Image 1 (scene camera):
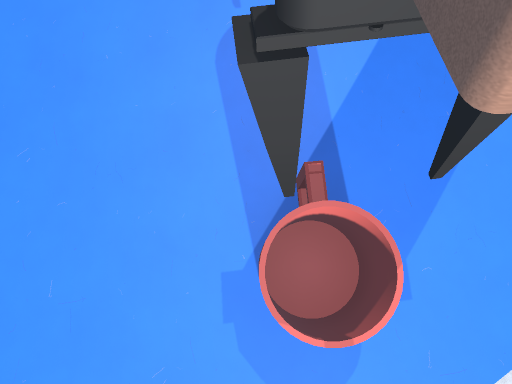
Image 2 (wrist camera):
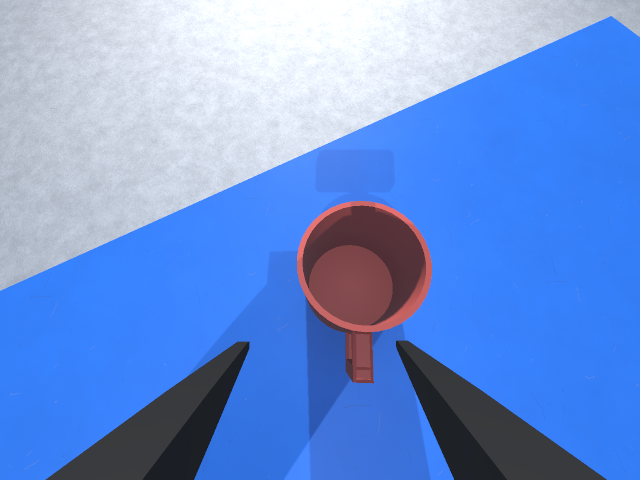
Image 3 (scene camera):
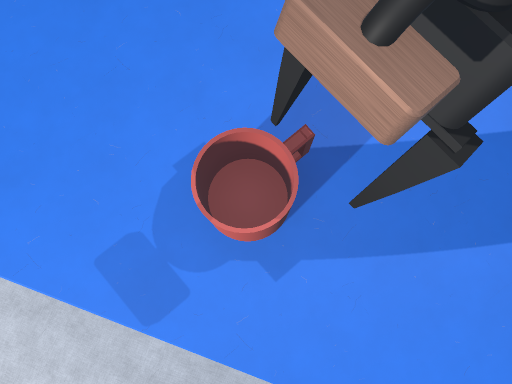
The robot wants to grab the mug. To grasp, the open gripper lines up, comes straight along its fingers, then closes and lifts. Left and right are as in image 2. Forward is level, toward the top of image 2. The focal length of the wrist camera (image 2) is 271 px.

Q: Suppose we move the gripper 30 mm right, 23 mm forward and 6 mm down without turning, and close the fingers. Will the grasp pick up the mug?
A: No.
